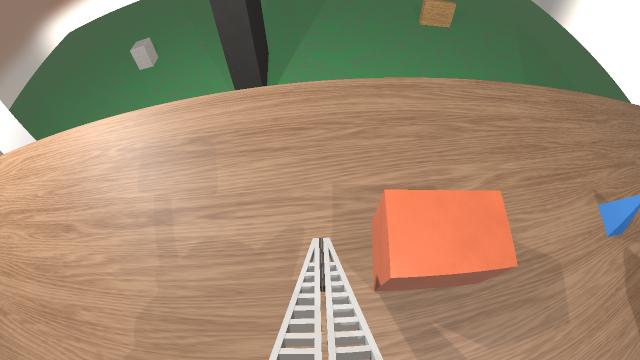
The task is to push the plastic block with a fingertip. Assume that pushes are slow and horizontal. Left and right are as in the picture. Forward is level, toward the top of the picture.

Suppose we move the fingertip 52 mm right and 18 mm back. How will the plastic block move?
It slides, and turns counterclockwise by about 25° (seen from above).
